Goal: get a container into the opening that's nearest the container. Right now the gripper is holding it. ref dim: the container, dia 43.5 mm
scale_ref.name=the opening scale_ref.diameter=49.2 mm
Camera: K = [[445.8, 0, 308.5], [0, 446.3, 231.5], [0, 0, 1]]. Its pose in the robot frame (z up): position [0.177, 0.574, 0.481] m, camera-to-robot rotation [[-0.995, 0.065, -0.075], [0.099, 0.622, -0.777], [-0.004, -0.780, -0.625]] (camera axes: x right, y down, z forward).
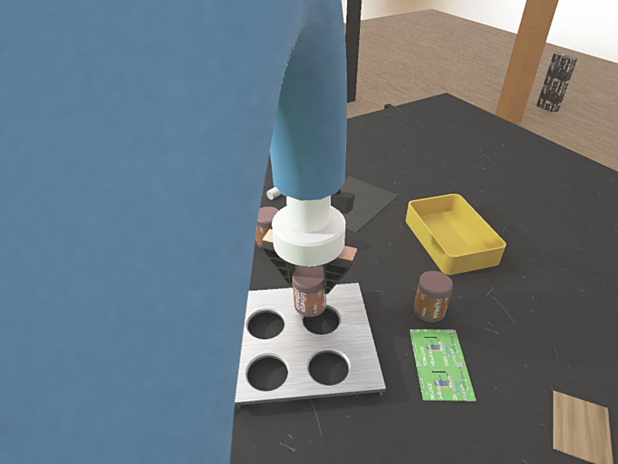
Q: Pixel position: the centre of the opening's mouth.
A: (321, 318)

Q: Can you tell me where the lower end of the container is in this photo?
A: (310, 304)

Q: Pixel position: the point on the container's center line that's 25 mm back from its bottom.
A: (309, 292)

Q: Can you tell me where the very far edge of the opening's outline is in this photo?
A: (321, 305)

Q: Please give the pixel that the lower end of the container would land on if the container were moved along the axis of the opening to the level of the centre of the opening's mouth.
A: (310, 309)

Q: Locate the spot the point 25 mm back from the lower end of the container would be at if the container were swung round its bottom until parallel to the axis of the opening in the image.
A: (310, 291)

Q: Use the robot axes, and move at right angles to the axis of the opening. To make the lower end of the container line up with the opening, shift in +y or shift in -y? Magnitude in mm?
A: 18 mm +y

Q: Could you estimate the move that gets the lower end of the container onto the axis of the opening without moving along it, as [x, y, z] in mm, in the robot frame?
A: [-13.1, 17.6, 0.0]

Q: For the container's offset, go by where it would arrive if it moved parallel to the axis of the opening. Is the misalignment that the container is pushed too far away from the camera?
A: Yes

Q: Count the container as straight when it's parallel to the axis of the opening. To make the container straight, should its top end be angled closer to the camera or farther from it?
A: It should be angled farther from the camera.

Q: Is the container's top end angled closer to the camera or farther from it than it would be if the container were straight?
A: It's angled closer to the camera.
